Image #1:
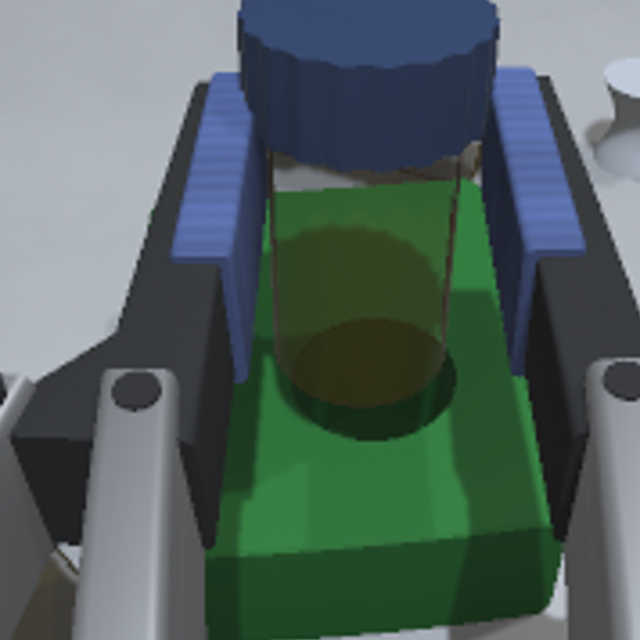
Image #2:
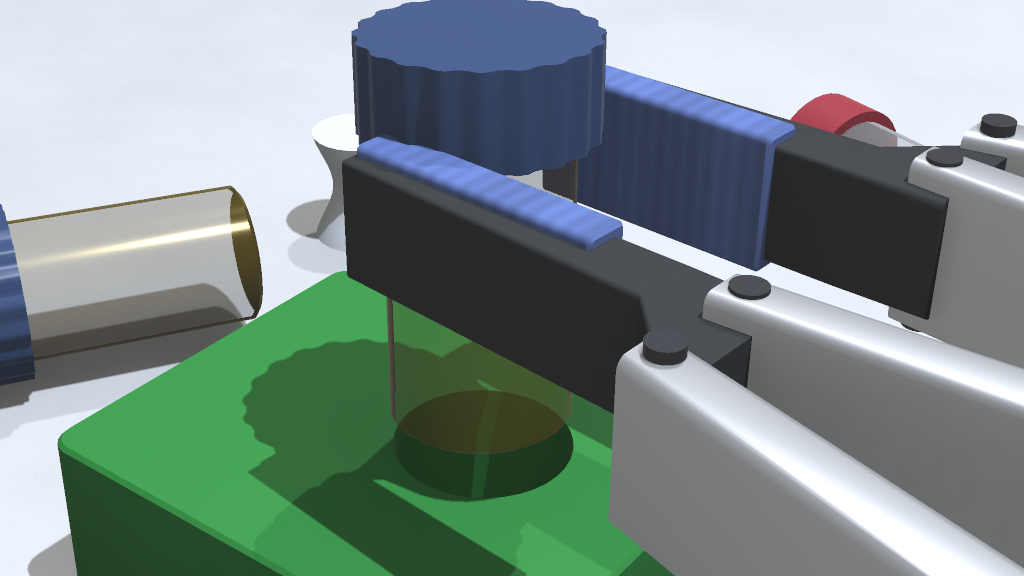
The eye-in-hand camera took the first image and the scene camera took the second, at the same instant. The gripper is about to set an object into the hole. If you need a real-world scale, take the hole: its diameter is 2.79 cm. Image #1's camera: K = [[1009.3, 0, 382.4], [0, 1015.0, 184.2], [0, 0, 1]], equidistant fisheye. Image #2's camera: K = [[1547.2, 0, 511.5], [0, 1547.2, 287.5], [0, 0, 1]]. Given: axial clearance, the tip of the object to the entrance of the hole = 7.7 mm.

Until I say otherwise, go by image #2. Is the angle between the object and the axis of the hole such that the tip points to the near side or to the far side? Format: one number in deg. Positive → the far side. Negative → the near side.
-4.2

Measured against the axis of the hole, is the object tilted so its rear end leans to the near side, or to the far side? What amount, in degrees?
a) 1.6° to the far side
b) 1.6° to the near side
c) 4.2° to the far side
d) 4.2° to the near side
c

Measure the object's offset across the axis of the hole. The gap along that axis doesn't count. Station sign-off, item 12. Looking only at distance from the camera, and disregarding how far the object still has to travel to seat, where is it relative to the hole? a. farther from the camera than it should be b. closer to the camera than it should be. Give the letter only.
b

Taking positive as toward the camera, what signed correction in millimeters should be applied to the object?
-2 mm

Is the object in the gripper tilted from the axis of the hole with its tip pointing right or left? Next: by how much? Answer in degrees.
Right, 1.3°

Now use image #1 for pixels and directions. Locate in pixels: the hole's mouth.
[373, 376]

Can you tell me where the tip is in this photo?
[359, 350]

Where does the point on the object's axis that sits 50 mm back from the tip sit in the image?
[367, 69]

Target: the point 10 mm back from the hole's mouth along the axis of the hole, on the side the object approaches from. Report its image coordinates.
[372, 334]

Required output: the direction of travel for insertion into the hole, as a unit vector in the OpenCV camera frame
[0.01, 0.80, 0.60]

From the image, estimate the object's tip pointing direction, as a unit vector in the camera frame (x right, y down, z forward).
[-0.03, 0.84, 0.55]

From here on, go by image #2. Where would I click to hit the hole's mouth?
[483, 441]

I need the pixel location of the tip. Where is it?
[481, 409]

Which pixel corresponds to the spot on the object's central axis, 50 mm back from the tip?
[479, 94]

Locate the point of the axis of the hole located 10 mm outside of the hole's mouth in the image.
[484, 387]

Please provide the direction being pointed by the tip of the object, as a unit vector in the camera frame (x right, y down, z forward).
[0.00, 0.89, 0.45]

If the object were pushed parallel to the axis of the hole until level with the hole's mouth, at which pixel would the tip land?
[480, 450]

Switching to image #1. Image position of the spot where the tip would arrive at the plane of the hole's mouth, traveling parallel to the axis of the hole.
[360, 382]
